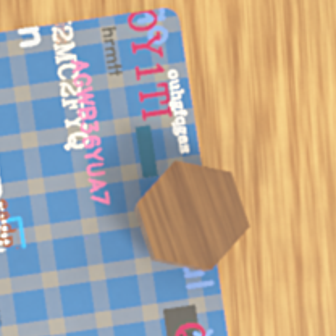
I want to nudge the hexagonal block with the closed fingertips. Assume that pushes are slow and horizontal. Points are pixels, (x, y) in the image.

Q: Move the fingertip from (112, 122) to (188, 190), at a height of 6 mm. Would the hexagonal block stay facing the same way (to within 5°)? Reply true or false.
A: false
